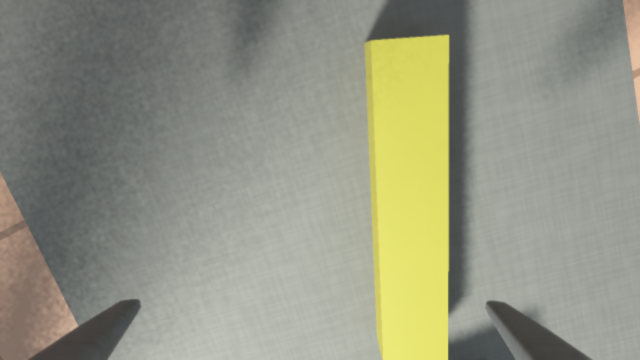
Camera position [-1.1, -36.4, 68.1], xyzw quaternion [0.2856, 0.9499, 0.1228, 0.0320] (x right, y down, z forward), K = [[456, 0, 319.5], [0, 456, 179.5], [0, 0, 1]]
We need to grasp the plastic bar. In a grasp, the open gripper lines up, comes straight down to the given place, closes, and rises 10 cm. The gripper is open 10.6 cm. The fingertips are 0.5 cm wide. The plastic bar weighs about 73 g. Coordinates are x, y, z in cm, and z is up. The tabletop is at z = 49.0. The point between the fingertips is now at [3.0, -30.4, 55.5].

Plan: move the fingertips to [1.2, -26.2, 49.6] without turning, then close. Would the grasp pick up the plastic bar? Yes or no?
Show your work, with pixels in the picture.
Open fingertips: [280, 286] and [517, 287]
Their height above the table: 0.6 cm
Way in: clear.
The fingers overlap it by 1.6 cm from their tips.
Width at the pads: 2.7 cm
Once gripped, the pads press on it head-on.
Weight: about 73 g
Center of mass: [407, 207], 3.9 cm horizontally from the middle of where it's gripped
The pads can hold that.
Answer: Yes
